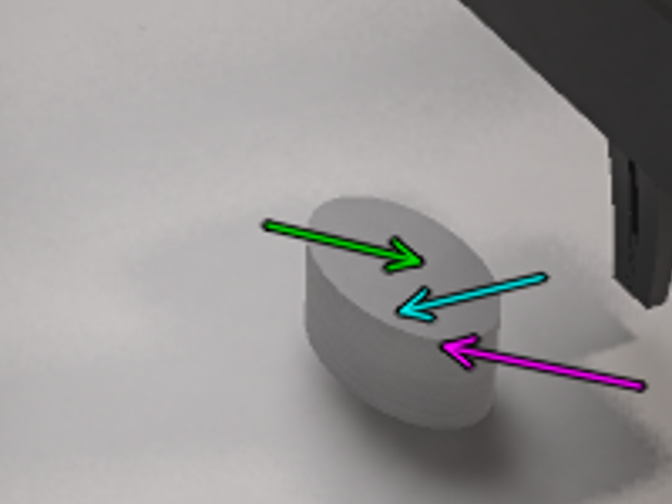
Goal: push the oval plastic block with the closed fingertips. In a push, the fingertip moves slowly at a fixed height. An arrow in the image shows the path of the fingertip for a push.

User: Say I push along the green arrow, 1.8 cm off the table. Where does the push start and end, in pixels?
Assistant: From (267, 225) to (417, 261)

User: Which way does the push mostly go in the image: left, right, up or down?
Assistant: right

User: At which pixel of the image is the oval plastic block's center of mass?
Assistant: (400, 310)

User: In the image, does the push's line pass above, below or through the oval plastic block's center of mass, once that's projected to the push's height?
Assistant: Above it

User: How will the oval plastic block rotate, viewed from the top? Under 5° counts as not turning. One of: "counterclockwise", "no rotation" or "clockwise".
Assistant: clockwise
